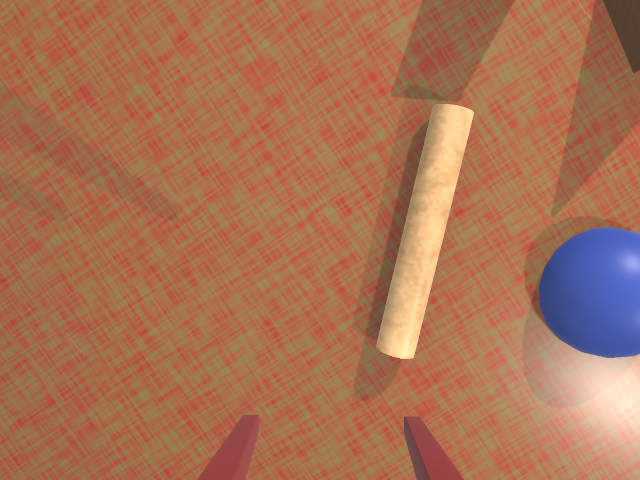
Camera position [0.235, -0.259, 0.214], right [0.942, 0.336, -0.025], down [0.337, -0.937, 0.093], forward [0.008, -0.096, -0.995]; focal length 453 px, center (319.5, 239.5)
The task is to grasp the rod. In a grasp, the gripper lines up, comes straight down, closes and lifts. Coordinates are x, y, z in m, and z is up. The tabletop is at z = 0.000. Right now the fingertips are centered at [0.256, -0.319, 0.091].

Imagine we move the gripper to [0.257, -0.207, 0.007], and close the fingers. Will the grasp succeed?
No

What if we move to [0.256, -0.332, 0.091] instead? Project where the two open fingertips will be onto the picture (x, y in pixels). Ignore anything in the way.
[244, 461] and [388, 463]

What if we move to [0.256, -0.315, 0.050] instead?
[279, 357] and [389, 358]

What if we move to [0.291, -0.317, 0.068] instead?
[371, 416] and [494, 417]

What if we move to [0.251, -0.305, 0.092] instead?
[256, 372] and [404, 373]

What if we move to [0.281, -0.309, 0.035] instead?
[347, 351] and [449, 351]

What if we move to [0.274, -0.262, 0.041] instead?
[371, 237] and [479, 237]
